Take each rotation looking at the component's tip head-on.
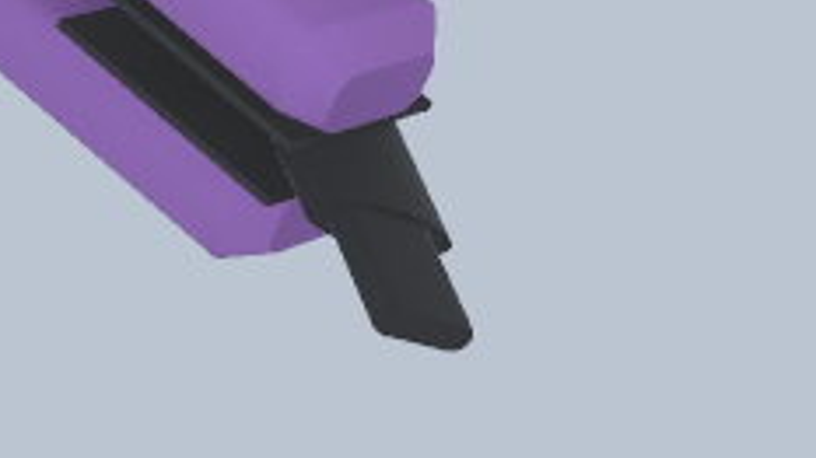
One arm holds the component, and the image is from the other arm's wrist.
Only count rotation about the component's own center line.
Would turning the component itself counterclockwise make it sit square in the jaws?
Yes

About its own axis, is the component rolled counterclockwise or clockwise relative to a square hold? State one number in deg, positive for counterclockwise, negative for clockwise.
-7
